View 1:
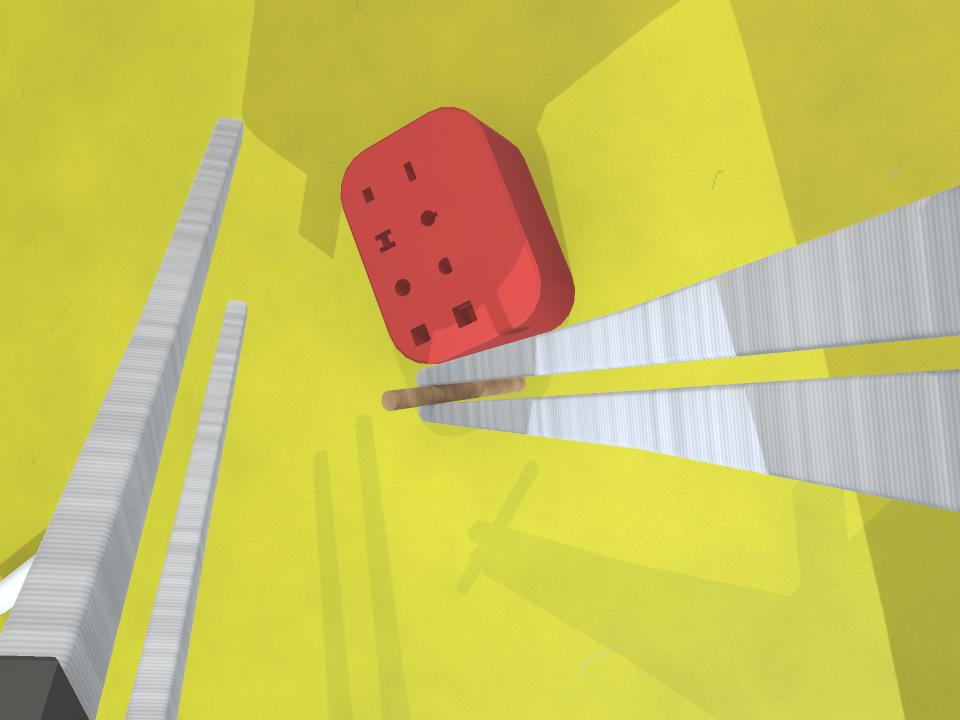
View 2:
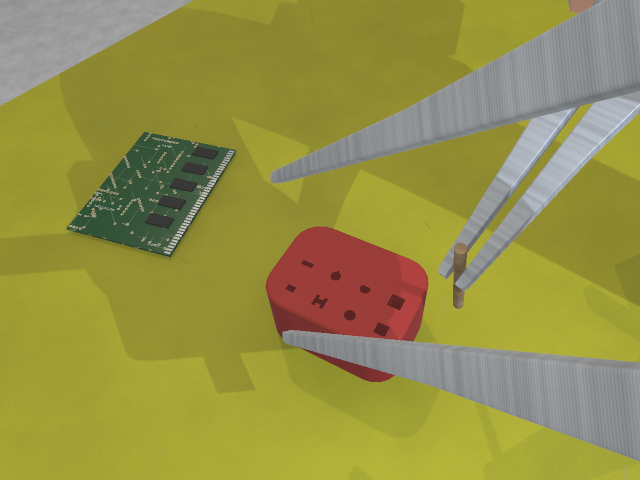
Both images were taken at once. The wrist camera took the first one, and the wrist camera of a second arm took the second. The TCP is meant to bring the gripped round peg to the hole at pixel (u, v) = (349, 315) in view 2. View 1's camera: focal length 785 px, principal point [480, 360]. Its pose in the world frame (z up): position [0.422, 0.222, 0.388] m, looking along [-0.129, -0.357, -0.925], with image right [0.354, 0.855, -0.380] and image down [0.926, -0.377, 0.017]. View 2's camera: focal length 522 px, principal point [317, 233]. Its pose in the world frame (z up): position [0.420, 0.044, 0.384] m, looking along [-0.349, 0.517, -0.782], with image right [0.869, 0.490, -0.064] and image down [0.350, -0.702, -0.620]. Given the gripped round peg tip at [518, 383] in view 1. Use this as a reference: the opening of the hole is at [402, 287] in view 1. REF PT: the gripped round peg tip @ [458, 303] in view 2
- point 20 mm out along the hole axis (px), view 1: [364, 282]
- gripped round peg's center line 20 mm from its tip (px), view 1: [472, 389]
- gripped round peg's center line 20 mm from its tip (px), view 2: [459, 284]
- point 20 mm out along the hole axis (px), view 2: [348, 288]
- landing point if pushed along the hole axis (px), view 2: [456, 308]
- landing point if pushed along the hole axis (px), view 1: [523, 382]

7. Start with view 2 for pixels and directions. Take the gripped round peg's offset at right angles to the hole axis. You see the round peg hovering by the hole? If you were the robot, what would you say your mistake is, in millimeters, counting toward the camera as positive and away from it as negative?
-10.3 mm

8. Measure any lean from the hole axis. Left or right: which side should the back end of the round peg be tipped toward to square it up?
Right

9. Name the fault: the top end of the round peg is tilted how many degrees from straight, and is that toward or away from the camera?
11 degrees toward the camera

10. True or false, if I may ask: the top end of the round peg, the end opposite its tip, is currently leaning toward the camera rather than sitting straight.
True

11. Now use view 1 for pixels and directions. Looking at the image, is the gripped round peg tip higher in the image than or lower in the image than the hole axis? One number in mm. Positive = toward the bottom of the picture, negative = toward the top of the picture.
23.8
